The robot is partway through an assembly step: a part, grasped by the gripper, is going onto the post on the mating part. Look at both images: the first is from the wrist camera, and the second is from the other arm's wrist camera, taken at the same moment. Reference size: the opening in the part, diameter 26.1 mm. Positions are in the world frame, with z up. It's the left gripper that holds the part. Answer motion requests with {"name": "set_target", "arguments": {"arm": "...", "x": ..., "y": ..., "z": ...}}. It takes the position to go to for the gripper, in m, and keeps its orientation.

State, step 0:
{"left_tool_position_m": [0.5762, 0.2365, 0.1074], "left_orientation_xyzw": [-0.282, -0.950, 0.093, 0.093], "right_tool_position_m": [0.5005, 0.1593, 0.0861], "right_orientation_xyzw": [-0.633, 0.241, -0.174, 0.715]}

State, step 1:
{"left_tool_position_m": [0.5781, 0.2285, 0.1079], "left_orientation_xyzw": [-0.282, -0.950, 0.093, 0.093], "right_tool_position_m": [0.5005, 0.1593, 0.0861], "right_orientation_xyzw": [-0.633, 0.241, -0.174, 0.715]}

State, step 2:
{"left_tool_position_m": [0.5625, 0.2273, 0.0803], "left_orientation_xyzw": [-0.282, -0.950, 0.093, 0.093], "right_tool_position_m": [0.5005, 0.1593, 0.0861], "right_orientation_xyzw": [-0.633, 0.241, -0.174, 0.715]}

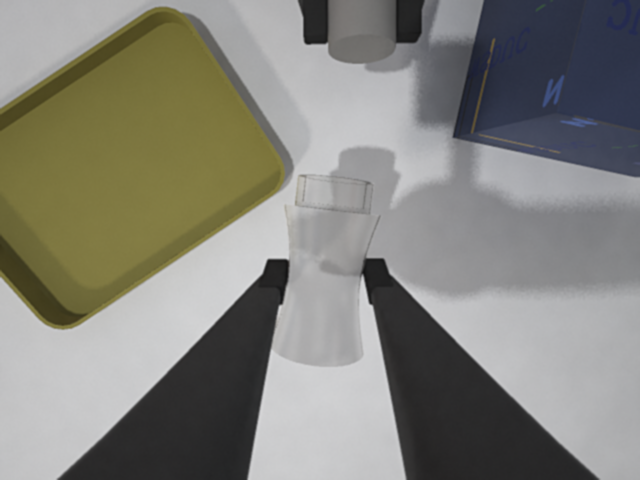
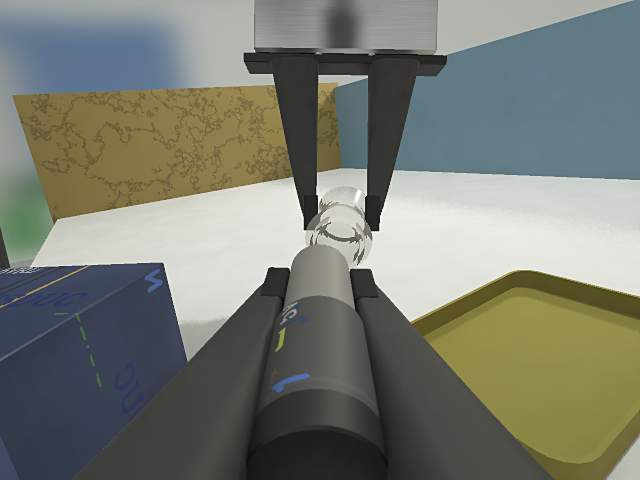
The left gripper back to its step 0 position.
{"name": "set_target", "arguments": {"arm": "left", "x": 0.5762, "y": 0.2365, "z": 0.1074}}
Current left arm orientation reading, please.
[-0.282, -0.950, 0.093, 0.093]
